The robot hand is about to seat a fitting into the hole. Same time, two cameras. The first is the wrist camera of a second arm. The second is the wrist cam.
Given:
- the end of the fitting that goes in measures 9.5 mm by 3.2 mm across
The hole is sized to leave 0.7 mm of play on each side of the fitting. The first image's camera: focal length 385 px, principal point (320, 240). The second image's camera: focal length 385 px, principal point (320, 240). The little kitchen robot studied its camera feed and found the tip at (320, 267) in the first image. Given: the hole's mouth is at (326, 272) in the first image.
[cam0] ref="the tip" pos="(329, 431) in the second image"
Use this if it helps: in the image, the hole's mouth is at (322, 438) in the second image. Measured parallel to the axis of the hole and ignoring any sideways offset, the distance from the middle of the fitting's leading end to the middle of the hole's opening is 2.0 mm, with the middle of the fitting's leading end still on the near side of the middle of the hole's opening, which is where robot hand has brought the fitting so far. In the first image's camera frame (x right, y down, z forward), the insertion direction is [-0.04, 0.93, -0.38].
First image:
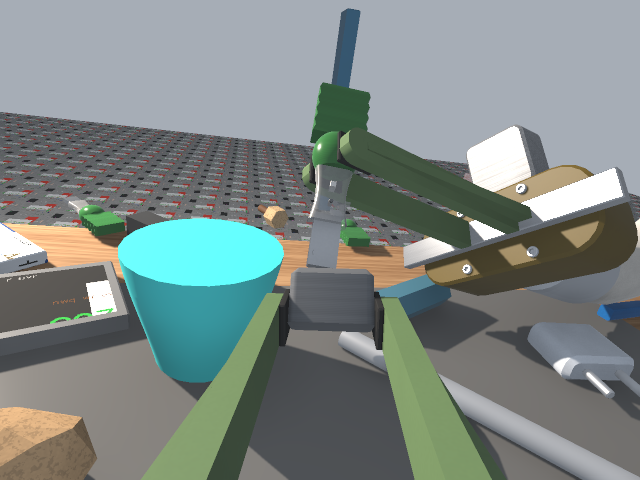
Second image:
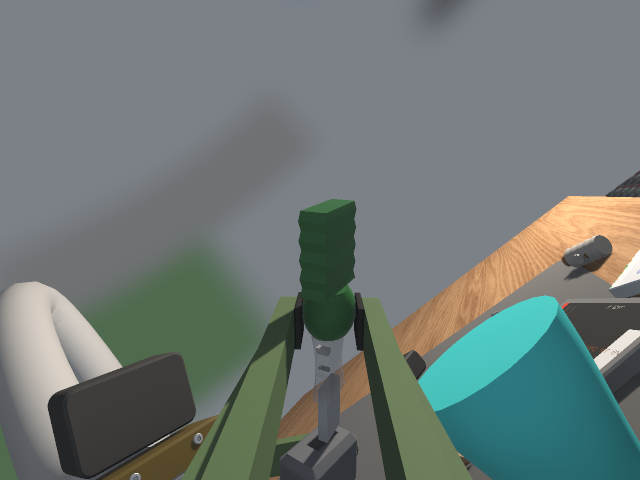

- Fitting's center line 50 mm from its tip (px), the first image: (337, 144)
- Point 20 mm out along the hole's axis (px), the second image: (323, 382)
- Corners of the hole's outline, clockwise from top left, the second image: (306, 444), (326, 426), (337, 432), (318, 450)
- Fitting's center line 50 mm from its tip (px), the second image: (329, 291)
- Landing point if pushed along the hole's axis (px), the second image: (329, 437)
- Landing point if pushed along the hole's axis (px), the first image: (320, 273)
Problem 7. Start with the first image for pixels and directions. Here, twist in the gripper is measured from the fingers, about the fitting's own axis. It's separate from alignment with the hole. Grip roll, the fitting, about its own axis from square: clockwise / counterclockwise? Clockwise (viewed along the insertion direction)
Clockwise
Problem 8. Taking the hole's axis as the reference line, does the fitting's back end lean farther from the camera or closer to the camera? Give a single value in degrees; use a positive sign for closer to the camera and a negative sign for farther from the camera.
-3
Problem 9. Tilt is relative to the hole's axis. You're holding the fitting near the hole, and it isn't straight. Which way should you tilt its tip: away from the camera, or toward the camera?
away
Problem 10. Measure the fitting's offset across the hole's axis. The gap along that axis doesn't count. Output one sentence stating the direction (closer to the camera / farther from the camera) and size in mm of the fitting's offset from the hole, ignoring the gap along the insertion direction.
The fitting is 1 mm farther from the camera.
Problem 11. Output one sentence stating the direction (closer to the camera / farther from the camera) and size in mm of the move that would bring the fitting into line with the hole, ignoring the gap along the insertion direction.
Move it 1 mm closer to the camera.
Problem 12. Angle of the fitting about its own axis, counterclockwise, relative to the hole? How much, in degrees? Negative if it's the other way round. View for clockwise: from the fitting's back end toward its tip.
+10
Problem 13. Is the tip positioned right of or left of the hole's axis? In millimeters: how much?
Left, 2 mm
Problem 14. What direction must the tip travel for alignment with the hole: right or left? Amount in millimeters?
Right, 2 mm
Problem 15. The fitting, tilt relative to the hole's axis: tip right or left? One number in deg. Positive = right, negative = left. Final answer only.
-5
